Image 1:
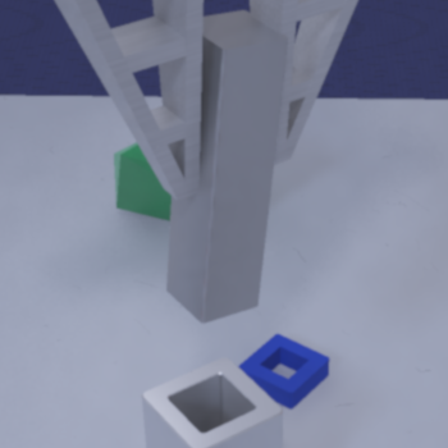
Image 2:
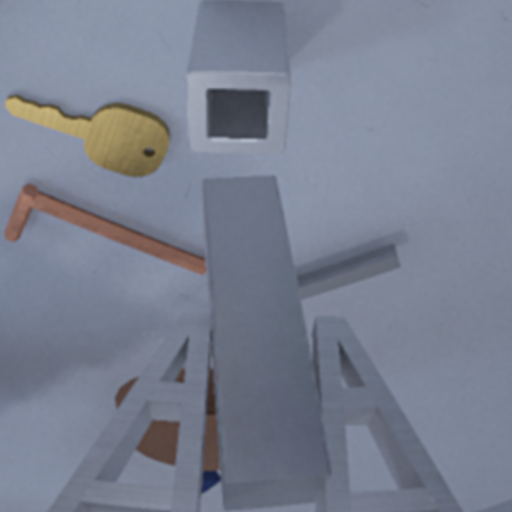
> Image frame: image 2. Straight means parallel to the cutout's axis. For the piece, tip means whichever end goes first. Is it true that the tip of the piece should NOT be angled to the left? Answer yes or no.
yes
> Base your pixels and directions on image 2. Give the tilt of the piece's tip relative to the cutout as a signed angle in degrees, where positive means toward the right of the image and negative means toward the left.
-6.8°
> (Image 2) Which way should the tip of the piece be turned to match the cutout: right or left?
Right
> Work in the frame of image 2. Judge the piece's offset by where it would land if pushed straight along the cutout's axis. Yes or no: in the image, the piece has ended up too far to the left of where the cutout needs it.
No
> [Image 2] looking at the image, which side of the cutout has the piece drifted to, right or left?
right
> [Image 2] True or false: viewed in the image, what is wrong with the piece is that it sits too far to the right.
True
